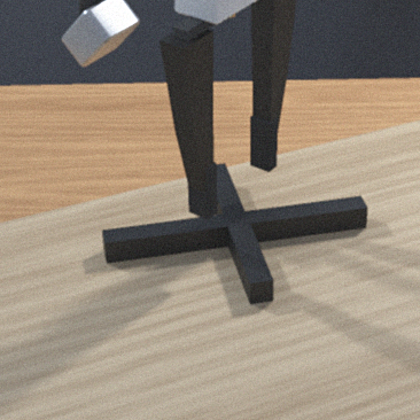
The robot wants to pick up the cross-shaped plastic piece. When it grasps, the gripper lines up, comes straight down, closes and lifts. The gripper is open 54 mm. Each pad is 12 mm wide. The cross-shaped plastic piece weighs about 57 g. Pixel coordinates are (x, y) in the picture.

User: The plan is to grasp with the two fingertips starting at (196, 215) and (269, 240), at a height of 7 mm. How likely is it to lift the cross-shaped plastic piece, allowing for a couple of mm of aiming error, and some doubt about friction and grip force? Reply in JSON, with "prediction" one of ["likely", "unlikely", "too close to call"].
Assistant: {"prediction": "likely"}
